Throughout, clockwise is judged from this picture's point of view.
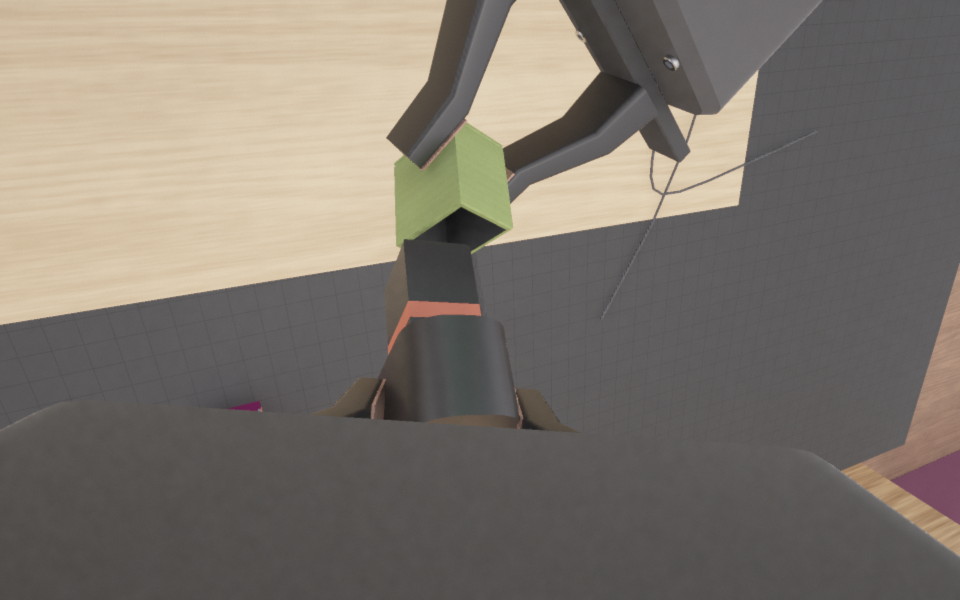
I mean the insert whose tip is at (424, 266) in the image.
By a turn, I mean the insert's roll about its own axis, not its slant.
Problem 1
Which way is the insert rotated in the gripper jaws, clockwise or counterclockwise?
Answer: clockwise
